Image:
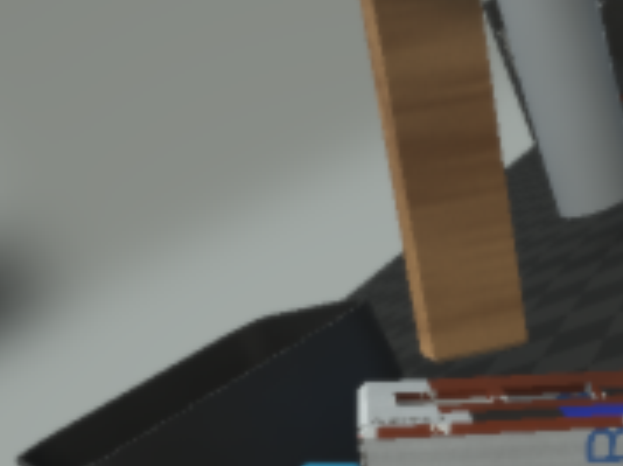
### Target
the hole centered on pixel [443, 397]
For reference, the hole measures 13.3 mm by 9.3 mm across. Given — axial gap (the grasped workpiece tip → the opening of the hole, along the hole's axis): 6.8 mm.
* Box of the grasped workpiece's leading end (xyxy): [428, 341, 521, 362]
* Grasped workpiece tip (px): [473, 352]

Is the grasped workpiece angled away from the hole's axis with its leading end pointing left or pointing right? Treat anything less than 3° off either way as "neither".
Right

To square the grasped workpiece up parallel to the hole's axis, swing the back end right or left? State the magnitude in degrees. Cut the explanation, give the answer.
8.3° right
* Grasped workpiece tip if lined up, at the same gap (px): [442, 347]
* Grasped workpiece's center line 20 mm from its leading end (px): [448, 188]

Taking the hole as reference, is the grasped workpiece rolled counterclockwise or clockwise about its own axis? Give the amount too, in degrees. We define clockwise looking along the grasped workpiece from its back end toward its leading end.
7.6° counterclockwise

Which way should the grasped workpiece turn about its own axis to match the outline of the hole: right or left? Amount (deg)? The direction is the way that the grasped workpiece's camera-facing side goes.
7.6° left

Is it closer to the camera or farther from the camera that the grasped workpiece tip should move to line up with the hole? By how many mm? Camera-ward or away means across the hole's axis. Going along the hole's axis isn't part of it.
Hard to tell from this view: probably between 0.0 mm and 10.0 mm farther. I'd look again from closer, or from another side.
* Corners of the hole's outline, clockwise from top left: [394, 392], [486, 388], [495, 402], [396, 406]
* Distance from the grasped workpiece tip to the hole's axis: 6.4 mm
